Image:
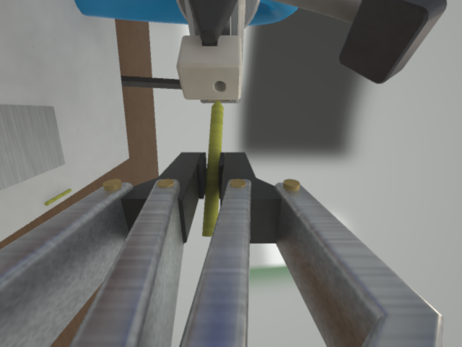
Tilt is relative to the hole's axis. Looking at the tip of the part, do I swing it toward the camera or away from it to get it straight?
Away
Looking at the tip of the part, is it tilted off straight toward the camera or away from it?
Toward
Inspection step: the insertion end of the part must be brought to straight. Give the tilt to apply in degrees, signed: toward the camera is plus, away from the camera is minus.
-10.8°
